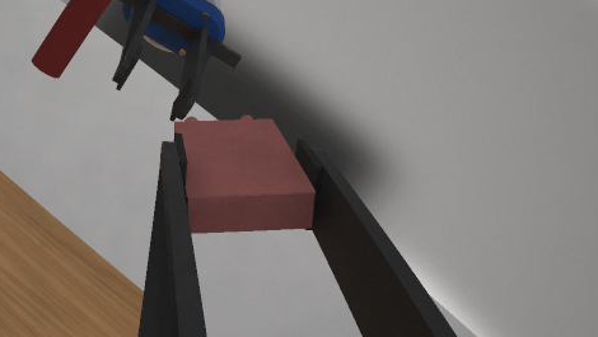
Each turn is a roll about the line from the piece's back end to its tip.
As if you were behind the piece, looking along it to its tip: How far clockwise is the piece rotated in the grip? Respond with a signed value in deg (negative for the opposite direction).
-5

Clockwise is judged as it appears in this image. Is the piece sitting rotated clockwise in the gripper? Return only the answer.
no
